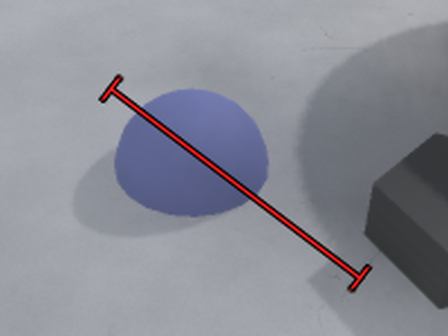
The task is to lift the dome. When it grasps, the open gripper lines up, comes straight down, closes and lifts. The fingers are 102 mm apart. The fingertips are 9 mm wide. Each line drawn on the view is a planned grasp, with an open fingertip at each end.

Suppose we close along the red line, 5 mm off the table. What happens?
It's held firmly, and lifts cleanly.
